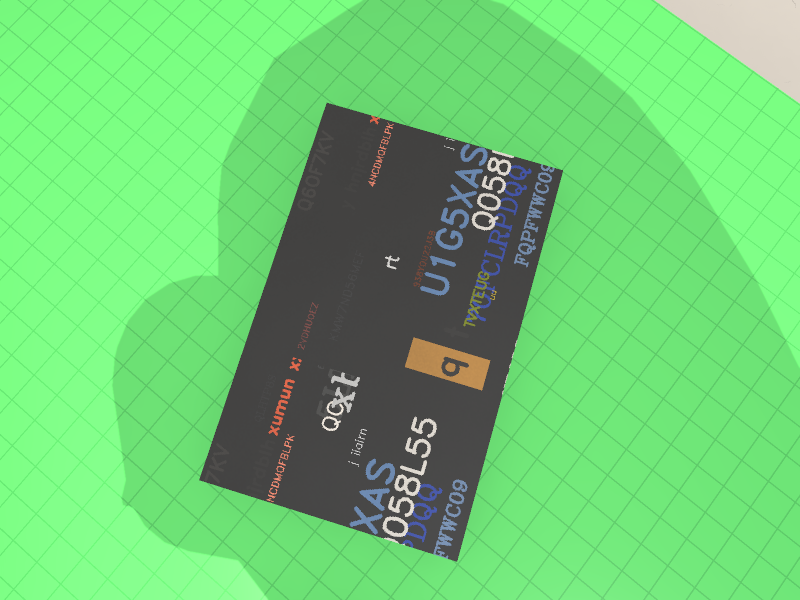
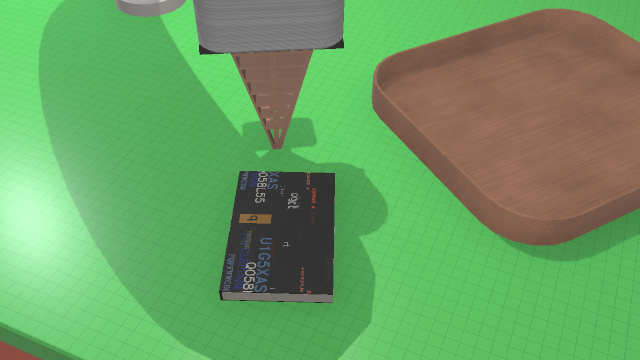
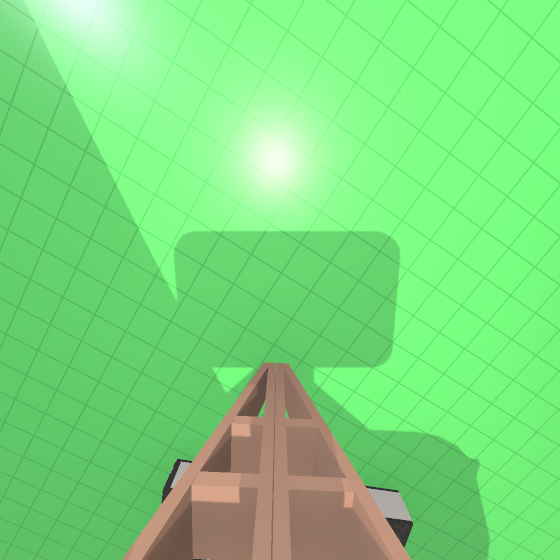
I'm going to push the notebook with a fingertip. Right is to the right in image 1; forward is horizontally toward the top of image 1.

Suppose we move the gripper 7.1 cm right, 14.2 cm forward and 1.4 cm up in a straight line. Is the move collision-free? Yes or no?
No
